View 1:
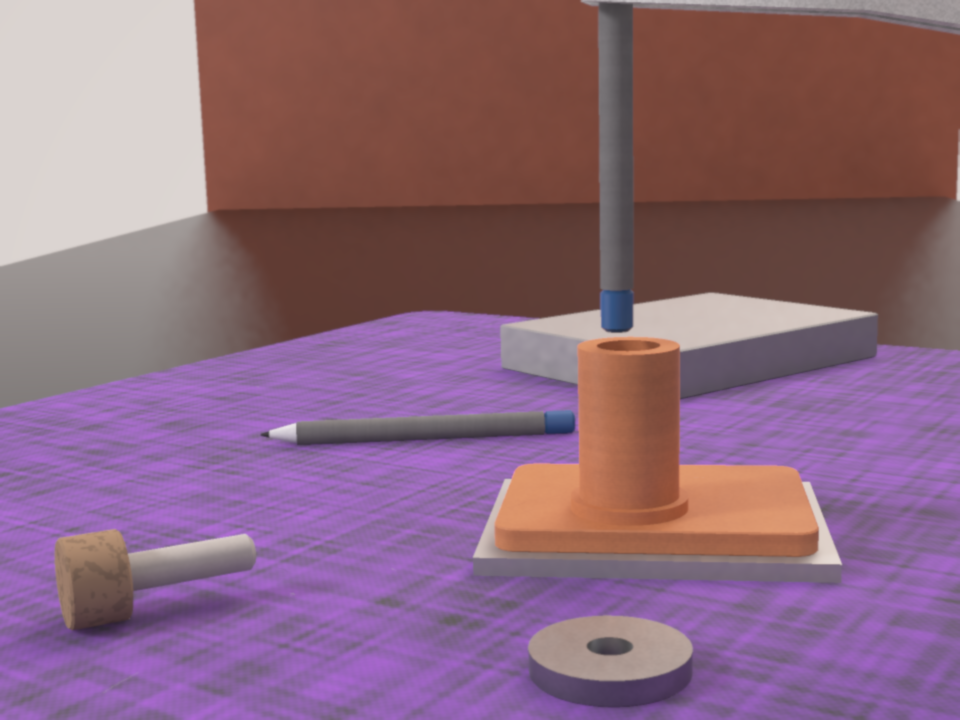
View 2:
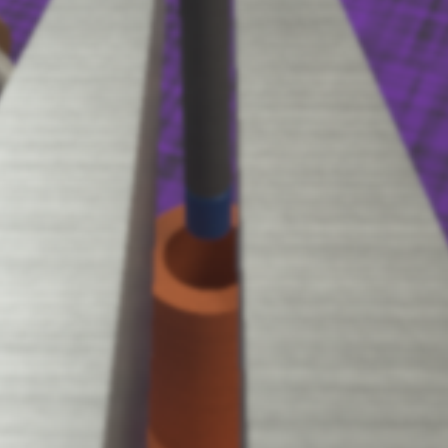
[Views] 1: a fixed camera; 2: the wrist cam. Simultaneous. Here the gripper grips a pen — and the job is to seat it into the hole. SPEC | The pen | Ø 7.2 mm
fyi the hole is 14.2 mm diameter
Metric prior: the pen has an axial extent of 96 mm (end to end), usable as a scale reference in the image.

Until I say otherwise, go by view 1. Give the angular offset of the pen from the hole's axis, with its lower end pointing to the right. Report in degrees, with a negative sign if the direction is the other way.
-0.2

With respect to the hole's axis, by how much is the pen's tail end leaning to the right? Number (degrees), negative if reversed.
0.2

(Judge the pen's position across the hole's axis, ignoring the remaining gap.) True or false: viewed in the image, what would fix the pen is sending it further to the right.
True

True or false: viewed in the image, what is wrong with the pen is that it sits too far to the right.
False

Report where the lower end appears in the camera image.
[617, 331]

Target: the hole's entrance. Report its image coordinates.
[628, 345]

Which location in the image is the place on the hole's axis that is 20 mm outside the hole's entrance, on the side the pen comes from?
[627, 255]

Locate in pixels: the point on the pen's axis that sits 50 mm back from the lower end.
[616, 100]

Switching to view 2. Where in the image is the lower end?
[208, 227]

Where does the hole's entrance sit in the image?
[209, 254]

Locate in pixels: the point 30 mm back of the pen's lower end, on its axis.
[206, 73]

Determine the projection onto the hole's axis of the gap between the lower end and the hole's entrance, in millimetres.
3.2 mm

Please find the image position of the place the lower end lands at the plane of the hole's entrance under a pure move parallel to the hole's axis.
[208, 242]

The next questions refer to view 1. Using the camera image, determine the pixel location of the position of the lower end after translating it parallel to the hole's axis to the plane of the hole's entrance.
[617, 345]
